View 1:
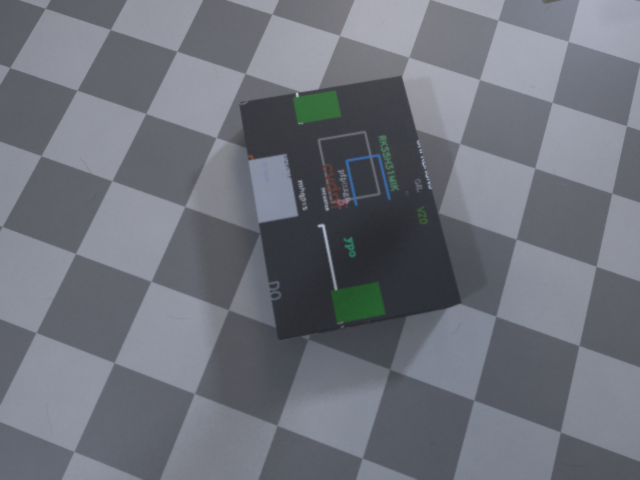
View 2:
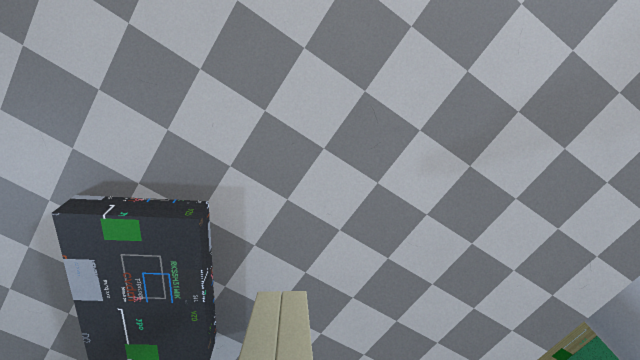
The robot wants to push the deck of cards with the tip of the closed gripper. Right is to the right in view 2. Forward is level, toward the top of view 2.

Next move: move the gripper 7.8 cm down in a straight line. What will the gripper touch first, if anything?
The table
